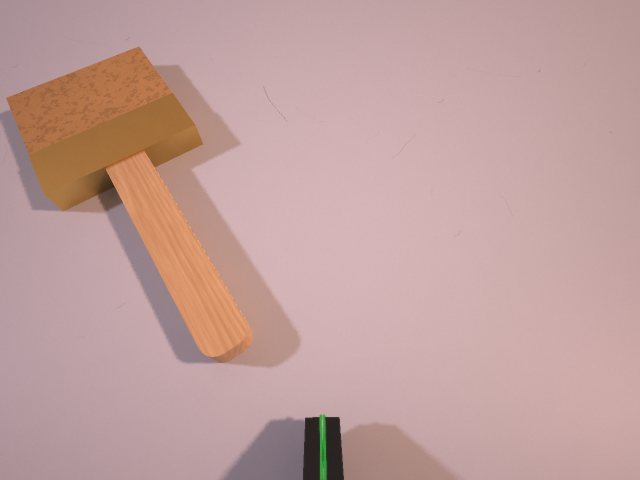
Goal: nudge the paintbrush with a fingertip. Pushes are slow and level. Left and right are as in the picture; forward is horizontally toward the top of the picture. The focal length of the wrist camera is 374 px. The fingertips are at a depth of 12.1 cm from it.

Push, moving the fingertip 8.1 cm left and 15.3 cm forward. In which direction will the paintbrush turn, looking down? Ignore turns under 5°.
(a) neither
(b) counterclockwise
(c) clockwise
b
